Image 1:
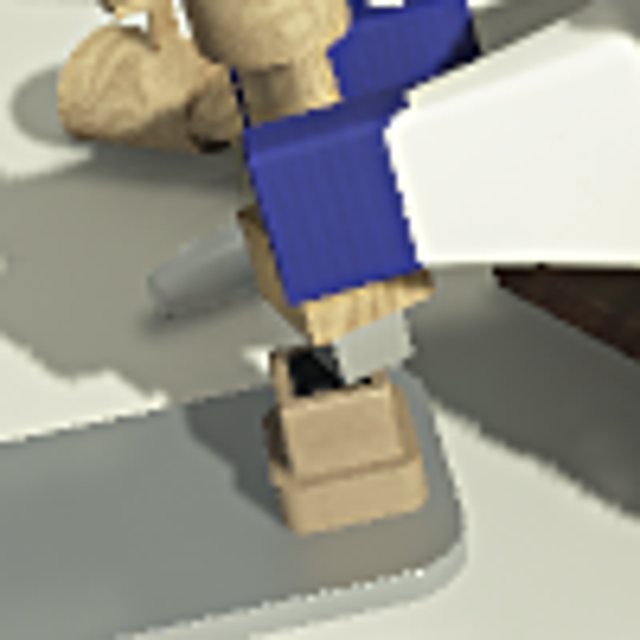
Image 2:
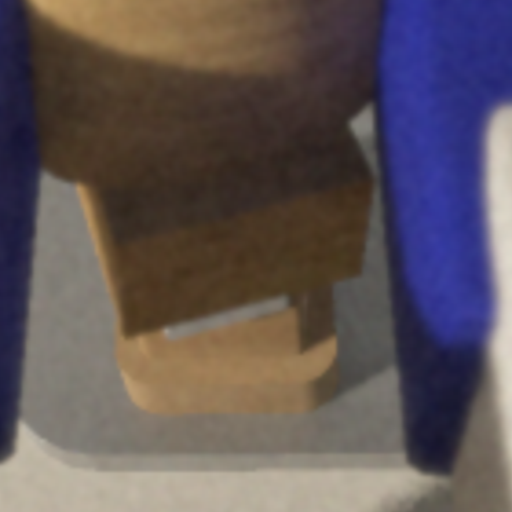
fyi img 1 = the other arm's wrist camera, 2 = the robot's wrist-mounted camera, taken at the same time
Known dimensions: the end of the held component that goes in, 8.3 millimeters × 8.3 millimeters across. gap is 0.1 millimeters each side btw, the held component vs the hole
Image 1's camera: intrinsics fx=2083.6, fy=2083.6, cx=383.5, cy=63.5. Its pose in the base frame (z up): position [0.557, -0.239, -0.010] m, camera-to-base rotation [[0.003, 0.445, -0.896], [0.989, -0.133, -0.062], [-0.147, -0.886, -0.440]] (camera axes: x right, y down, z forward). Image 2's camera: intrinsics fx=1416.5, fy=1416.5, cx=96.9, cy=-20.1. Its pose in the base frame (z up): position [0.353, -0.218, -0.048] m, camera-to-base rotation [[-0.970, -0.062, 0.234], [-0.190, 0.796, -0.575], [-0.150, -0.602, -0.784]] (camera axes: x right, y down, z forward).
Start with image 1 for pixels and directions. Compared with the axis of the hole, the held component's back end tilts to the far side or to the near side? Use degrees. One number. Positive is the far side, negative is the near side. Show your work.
If it were straight, the held component would be seen about 56° from end-on
It's seen about 61° from end-on
Its back end leans 61 - 56 = 5° to the far side, so its tip points to the near side
Answer: 5
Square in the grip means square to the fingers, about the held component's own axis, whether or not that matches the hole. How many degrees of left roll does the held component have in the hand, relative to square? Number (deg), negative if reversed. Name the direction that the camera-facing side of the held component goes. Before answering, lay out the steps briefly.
Across its tip, its midline runs from [332, 371] to [396, 342]
Square in the fingers, that would run from [329, 366] to [399, 346]
So it's rolled about 18° right
Answer: -18
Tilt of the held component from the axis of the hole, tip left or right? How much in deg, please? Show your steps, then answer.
Tip at [364, 356]
30 mm back along its center line: [295, 111]
If it were straight, that would be at [320, 116]
The difference has a component of 23.9 px left
At about 9.67 px/mm, that's 23.9 / 9.67 = 2.5 mm
Its back end leans asin(2.5 / 30) = 5° that way, so its tip points right
Answer: Right, 5°
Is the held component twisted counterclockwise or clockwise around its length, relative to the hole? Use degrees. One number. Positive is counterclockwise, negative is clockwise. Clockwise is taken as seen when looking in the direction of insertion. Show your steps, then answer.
Across its tip, its midline runs from [332, 371] to [396, 342]
Matched to the hole, that would run from [329, 366] to [399, 346]
So it's rolled about 18° counterclockwise
Answer: 18
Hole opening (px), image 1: [327, 369]
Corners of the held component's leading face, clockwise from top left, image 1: [318, 358], [380, 329], [411, 355], [347, 385]
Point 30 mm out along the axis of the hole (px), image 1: [281, 130]
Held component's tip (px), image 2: [208, 275]
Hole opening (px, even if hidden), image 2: [213, 225]
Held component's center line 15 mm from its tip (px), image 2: [208, 150]
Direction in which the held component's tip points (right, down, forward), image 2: [0.06, 0.67, 0.74]
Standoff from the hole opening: 0.8 mm
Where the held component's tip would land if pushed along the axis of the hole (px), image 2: [209, 280]
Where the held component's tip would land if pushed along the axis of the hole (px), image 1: [365, 362]
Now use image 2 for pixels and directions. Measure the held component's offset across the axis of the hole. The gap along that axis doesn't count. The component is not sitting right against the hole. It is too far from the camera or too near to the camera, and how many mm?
Too near to the camera, by 4.1 mm.
